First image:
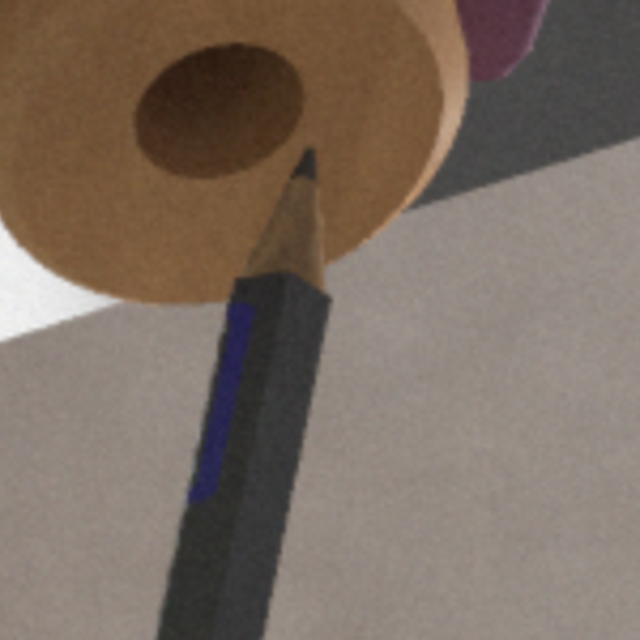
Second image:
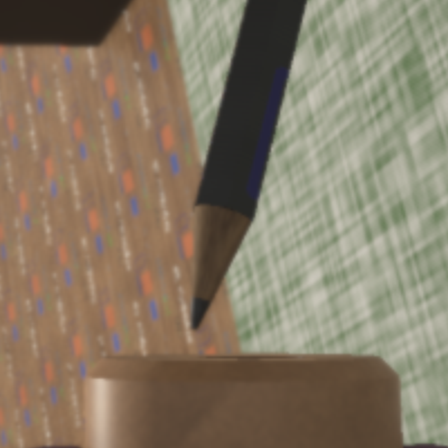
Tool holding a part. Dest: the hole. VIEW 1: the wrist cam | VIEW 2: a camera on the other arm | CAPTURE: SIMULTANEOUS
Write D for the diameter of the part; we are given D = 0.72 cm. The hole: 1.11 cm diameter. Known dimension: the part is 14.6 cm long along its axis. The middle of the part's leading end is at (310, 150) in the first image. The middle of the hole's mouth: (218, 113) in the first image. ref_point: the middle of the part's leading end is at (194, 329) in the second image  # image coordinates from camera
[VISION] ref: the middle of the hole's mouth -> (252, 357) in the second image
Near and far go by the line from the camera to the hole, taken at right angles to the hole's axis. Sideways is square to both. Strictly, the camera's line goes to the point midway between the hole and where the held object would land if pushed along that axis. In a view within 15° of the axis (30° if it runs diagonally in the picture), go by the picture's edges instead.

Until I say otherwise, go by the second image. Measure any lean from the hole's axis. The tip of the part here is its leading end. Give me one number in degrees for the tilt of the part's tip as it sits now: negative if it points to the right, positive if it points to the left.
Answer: +14.8°

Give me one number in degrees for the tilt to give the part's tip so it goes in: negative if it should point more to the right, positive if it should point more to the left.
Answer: -14.8°

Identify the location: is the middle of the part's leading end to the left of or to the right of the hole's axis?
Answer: left

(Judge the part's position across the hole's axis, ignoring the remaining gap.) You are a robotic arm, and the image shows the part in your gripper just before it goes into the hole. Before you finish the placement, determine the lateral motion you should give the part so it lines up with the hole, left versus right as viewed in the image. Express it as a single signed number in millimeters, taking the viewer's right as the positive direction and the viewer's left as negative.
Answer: +5.8 mm

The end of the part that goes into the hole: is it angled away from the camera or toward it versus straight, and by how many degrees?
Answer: Toward the camera, 11.3°

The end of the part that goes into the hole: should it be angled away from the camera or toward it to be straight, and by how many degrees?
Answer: Away from the camera, 11.3°
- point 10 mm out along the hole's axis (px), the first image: (239, 222)
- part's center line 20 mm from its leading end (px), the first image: (256, 405)
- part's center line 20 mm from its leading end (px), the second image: (239, 147)
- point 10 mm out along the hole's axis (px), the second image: (250, 257)
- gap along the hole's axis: 2.8 mm
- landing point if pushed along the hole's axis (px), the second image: (194, 357)
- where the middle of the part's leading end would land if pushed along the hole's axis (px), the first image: (304, 120)

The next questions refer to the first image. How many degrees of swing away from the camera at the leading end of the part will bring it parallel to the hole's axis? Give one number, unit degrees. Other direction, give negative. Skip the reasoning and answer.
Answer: 3.5

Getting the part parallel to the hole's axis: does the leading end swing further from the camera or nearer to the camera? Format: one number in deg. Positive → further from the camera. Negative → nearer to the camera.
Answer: 3.5
